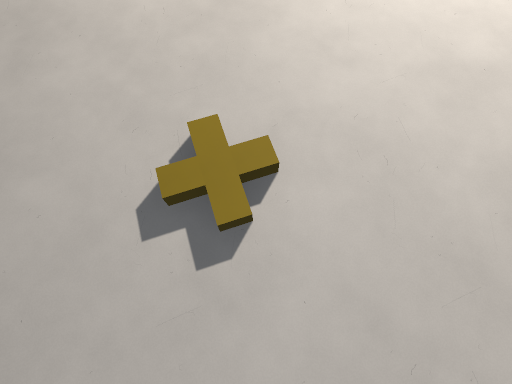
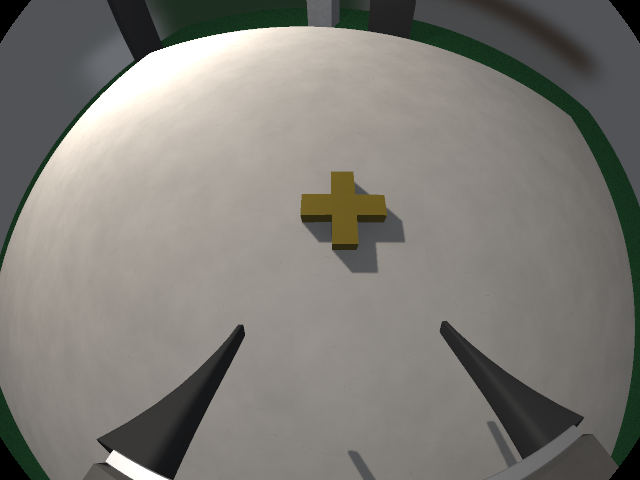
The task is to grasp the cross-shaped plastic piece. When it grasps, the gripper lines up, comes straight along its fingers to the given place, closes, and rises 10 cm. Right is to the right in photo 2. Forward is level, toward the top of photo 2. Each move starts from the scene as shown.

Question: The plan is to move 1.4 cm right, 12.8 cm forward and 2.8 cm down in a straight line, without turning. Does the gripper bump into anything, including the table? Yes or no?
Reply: No

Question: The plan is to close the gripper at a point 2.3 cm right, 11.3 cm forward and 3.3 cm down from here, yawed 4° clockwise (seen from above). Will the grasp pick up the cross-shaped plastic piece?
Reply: No.

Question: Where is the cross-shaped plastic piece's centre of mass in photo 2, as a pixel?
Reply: [343, 208]

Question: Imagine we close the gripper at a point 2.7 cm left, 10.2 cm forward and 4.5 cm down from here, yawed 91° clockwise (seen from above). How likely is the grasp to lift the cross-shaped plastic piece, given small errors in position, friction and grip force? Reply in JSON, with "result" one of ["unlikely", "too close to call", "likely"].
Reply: {"result": "likely"}

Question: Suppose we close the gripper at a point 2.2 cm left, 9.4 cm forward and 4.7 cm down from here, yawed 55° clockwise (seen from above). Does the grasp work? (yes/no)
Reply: no

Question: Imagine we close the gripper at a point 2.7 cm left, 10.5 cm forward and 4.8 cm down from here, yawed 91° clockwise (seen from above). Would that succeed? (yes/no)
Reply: yes
